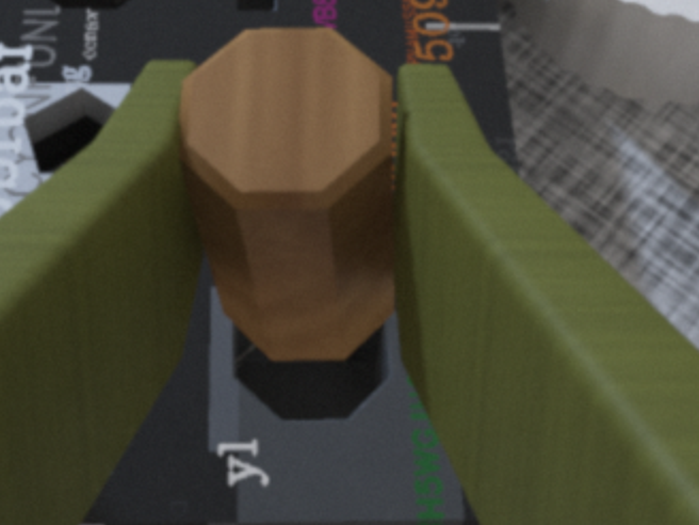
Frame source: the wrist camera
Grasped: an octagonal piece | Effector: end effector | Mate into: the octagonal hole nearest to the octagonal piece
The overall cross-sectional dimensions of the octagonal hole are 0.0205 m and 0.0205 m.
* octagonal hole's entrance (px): [312, 346]
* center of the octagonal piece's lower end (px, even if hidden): [310, 285]
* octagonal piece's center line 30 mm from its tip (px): [291, 155]
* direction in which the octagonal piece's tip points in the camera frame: [0.05, 0.49, 0.87]
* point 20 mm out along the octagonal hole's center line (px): [320, 275]
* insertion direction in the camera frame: [-0.06, 0.54, 0.84]
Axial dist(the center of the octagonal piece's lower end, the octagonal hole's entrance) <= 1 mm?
no
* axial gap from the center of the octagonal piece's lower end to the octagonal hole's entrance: 21.6 mm
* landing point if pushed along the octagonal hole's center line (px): [301, 361]
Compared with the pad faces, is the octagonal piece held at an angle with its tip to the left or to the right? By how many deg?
right, 3°
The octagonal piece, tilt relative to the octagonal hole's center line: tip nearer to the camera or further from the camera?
further
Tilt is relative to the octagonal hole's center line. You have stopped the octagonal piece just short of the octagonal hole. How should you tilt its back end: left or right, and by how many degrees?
Right, 6°
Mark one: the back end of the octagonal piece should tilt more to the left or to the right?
right
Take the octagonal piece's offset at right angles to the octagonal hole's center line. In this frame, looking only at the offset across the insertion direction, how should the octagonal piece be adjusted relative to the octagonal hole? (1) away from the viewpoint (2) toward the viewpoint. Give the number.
1
